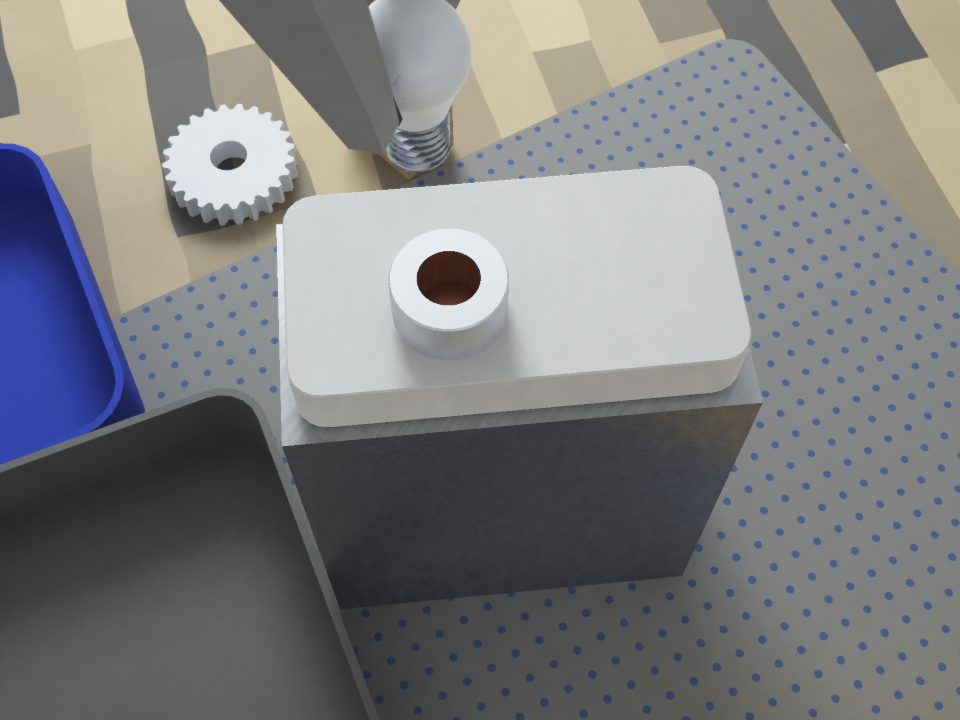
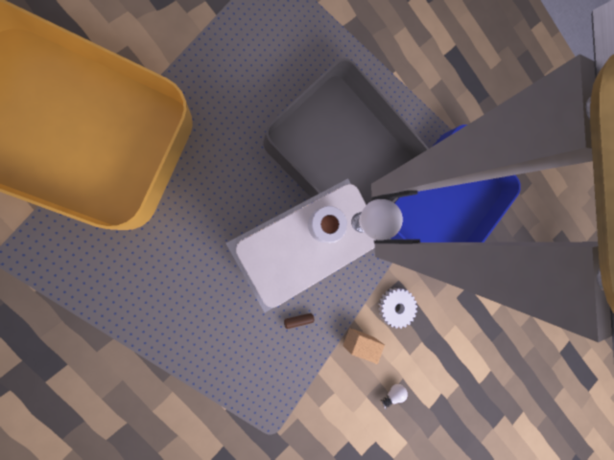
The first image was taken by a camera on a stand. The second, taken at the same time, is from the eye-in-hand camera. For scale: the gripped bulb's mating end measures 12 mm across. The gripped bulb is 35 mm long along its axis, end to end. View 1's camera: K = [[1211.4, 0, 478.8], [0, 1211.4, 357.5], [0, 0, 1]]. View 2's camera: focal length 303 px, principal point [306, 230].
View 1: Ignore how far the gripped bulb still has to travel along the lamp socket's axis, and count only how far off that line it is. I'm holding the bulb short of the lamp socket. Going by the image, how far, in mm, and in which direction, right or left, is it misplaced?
4.4 mm, left

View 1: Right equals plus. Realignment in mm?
4.4 mm

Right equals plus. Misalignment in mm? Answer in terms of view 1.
-4.4 mm

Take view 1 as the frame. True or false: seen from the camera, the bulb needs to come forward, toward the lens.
True

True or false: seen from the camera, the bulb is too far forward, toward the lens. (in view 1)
False
